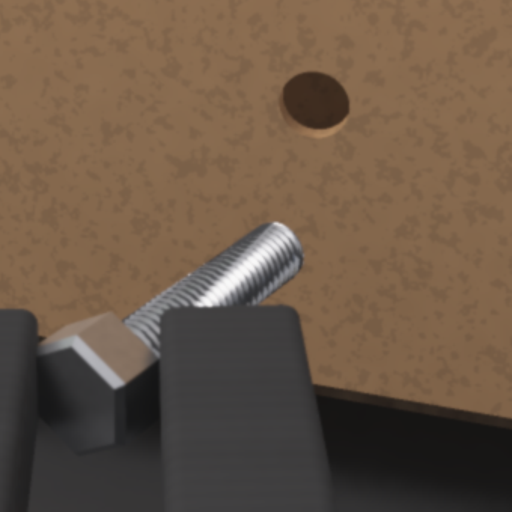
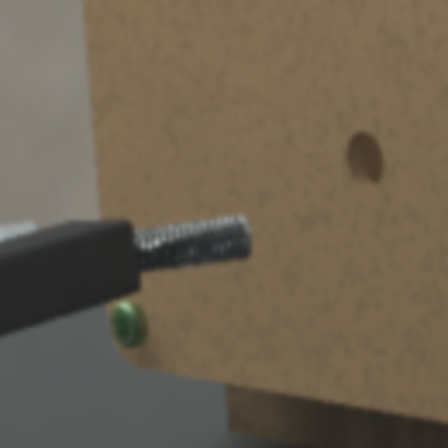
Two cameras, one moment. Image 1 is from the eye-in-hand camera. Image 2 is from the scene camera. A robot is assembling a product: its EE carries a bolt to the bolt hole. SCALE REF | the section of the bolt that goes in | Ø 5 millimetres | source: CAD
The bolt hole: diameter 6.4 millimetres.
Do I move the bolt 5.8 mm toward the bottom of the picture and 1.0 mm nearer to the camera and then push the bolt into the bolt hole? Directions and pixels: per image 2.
Not yet. That move goes the wrong way. Tilt the bolt's back end 4° toward the bottom of the picture and 20° nearer to the camera, pivoting on its leading end. Shift the bolt 5.8 mm toward the top of the picture and 1.0 mm nearer to the camera. Then slide it straight in.
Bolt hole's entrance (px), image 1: (314, 104)
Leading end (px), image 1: (278, 250)
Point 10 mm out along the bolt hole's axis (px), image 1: (297, 147)
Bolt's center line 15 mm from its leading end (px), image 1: (175, 325)
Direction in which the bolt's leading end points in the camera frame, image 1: [0.57, -0.21, 0.80]
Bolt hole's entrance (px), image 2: (365, 159)
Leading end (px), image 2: (245, 237)
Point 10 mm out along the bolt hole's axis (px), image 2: (294, 173)
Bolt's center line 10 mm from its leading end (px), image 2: (155, 249)
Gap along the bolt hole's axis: 17.5 mm
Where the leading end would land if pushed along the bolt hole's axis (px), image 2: (369, 211)
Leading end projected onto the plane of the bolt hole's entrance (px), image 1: (310, 164)
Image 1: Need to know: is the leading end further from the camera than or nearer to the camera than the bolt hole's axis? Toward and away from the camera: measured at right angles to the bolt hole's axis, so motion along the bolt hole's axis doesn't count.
Further
